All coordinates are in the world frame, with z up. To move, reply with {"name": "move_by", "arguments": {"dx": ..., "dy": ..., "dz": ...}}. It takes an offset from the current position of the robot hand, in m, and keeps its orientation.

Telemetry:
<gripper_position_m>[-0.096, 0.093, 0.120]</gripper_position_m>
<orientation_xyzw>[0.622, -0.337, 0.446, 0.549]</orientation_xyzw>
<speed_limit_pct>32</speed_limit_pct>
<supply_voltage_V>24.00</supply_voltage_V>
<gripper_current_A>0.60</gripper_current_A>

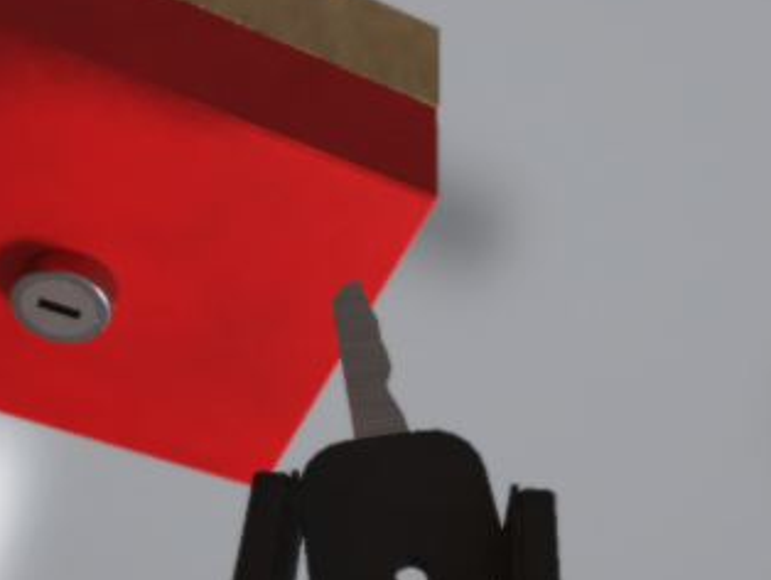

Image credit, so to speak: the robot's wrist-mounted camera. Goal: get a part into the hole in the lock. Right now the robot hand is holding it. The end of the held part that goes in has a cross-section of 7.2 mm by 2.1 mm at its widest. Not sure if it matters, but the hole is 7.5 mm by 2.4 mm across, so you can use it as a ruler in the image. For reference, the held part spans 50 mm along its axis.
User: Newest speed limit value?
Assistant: 32%
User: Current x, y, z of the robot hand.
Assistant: [-0.096, 0.093, 0.120]
